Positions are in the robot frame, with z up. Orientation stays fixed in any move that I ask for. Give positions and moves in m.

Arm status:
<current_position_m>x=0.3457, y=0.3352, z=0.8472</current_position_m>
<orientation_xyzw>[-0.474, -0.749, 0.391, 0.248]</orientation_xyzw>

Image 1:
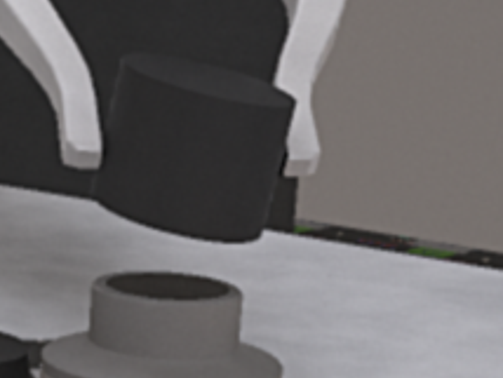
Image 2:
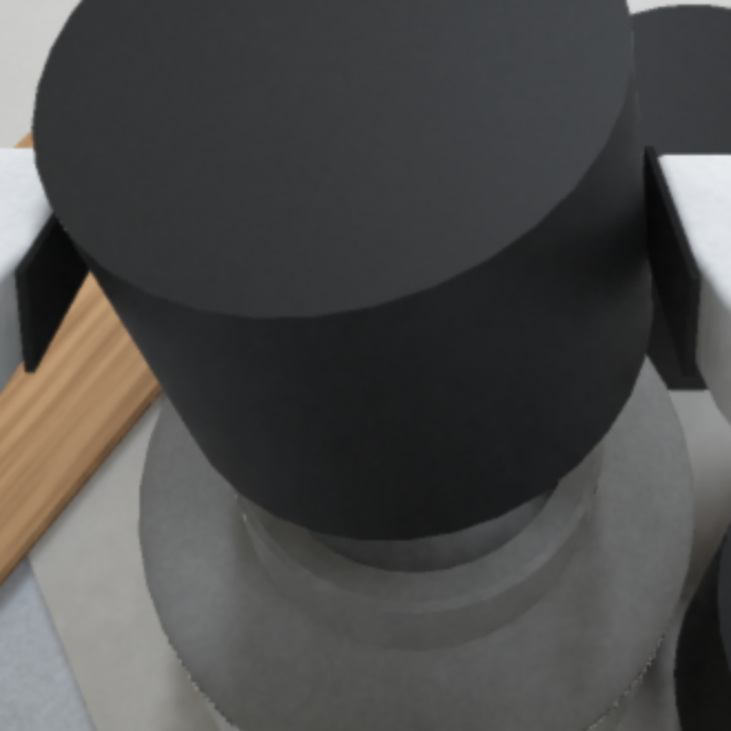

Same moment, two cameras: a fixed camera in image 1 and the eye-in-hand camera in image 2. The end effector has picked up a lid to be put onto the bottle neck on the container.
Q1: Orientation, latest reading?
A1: [-0.474, -0.749, 0.391, 0.248]
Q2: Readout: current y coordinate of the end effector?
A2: 0.3352
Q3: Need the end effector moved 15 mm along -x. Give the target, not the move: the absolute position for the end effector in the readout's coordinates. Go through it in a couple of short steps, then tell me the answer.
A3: Now at x=0.3457, y=0.3352, z=0.8472
Move by x=-0.0150, y=0.0000, z=0.0000
x: 0.3457 - 0.0150 = 0.3307
y: 0.3352 + 0.0000 = 0.3352
z: 0.8472 + 0.0000 = 0.8472
Answer: x=0.3307, y=0.3352, z=0.8472
